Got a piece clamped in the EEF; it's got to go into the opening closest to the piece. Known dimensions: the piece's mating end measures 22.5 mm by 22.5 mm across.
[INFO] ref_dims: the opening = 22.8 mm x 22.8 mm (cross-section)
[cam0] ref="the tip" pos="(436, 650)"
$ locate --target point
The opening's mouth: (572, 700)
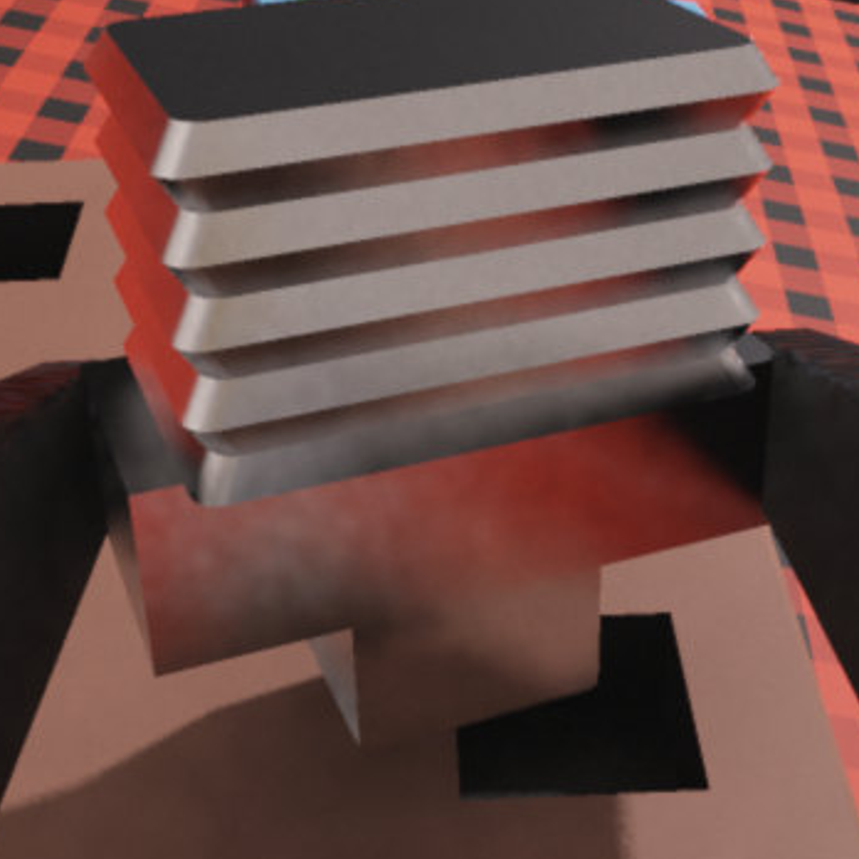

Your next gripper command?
Swing the piece's rear end 8° closer to the camera, pivoting on its tip. Roll it 19° clockwise, as seen from its rear end. Move the piece 13 mm right and 1 mm farther from the camera. Then slide it straight in.
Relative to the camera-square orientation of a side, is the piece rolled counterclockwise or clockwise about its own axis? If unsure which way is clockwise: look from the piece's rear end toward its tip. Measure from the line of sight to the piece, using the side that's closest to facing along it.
counterclockwise
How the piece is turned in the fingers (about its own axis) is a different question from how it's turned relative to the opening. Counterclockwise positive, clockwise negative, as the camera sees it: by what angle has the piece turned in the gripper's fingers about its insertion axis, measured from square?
19°
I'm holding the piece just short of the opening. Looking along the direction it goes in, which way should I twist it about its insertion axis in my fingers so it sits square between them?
Clockwise
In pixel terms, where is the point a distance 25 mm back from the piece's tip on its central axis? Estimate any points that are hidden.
(428, 419)
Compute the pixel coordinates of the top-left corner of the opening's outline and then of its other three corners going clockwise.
(450, 621), (670, 612), (710, 790), (460, 800)
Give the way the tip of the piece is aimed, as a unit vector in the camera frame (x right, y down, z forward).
[0.03, 0.88, 0.47]
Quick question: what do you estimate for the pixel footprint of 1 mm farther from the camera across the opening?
7.8
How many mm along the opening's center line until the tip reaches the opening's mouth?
7 mm
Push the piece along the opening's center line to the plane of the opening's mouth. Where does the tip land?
(438, 704)
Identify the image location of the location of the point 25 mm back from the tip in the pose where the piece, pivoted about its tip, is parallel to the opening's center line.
(427, 442)
